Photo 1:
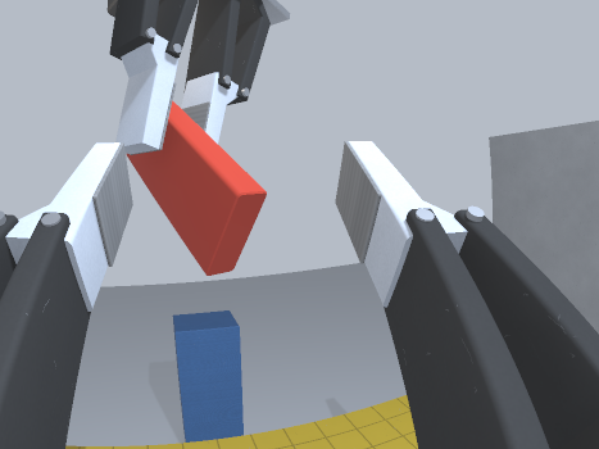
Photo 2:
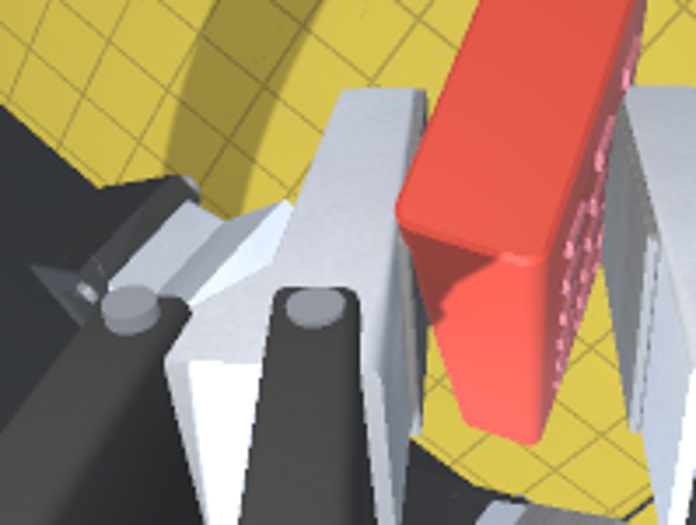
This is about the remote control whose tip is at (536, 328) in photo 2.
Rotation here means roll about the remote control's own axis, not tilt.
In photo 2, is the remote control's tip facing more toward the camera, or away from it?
Away

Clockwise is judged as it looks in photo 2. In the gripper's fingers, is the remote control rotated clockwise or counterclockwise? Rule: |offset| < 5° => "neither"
Clockwise

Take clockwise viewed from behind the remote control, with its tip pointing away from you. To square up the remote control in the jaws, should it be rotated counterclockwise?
Yes

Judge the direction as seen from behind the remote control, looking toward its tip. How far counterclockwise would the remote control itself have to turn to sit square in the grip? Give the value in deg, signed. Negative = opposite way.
20

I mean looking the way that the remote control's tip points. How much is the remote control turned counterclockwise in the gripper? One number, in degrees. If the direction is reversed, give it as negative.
-20
